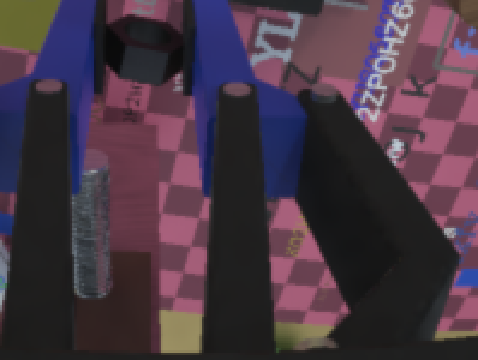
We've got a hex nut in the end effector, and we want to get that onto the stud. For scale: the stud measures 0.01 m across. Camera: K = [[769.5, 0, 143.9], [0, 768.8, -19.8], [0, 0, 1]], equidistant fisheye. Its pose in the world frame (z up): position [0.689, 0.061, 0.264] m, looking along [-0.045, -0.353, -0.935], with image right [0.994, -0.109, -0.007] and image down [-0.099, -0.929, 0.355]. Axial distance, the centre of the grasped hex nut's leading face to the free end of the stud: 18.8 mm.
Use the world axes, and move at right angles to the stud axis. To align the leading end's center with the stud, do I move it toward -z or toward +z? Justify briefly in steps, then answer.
Move to the right ≈ -11.7 mm, along [0.99, -0.13, -0.04]
Move away from the viewer ≈ -9.8 mm, along [-0.04, 0.01, -1.00]
z: -11.7 × -0.04 + -9.8 × -1.0 = 10.3 mm
Answer: +z
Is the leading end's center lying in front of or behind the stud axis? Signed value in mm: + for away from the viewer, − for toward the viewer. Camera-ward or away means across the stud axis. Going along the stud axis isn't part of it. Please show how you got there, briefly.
Leading end at (139, 66), stud at (88, 159)
Gap along the axis ≈ 18.8 mm
Pushed straight on, it lands at (138, 136)
Its miss has a component of 23.2 px away from the viewer
Scale that way ≈ 2.36 px/mm
Offset = 23.2 / 2.36 = 9.8 mm
Answer: 9.8
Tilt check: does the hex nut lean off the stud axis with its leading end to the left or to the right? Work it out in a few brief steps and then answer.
Leading end at (139, 66)
10 mm back along its center line: (149, 26)
If it were straight, that would be at (140, 25)
The difference has a component of 8.9 px to the right
At about 4.54 px/mm, that's 8.9 / 4.54 = 2.0 mm
Its rear end leans asin(2.0 / 10) = 12° that way, so its leading end points to the left
Answer: left
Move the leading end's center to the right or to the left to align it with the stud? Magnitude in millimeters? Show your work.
Leading end at (139, 66), stud at (88, 159)
Gap along the axis ≈ 18.8 mm
Pushed straight on, it lands at (138, 136)
Its miss has a component of 50.6 px to the right
Scale that way ≈ 4.33 px/mm
Offset = 50.6 / 4.33 = 11.7 mm
Answer: 11.7 mm left
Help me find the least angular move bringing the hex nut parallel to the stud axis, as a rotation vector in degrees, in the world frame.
[-1, 0, 11]
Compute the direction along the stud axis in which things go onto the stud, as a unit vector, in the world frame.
[-0.13, -0.99, 0.00]
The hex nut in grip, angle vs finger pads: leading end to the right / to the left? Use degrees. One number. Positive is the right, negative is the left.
-11
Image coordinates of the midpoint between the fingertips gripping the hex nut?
(144, 28)
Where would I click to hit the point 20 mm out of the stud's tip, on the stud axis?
(86, 82)
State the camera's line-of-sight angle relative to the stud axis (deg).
56
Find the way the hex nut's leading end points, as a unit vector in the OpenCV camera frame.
[-0.21, 0.91, 0.36]
